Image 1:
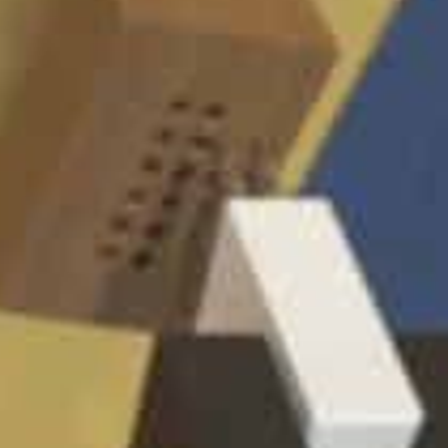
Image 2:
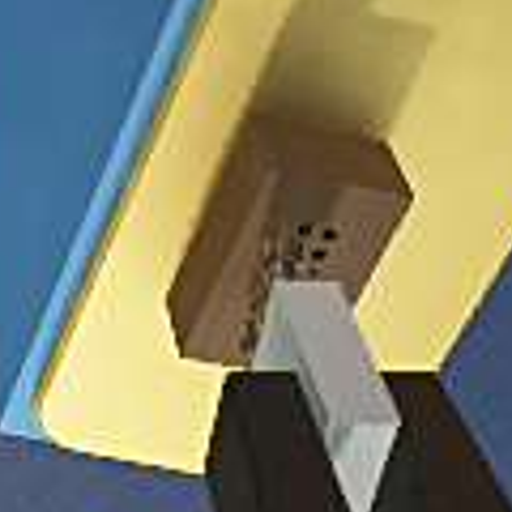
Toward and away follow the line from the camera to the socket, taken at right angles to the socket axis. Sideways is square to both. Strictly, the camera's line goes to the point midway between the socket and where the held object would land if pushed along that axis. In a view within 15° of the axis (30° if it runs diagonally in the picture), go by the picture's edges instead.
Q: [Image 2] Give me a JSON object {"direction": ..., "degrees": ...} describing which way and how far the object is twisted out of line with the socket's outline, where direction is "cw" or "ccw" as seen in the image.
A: {"direction": "ccw", "degrees": 12}

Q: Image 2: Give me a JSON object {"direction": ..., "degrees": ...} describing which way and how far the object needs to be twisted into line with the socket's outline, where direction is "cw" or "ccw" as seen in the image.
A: {"direction": "cw", "degrees": 12}

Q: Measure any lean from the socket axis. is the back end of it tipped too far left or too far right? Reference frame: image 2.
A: right

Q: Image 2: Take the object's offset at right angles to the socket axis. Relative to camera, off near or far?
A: Near

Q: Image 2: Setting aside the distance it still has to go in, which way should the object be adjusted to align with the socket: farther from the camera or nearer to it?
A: Farther

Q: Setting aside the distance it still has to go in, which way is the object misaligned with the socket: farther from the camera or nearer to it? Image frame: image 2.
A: Nearer

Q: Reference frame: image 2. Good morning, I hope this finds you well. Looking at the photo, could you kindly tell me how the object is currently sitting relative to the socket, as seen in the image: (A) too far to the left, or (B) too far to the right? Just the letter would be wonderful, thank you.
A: A
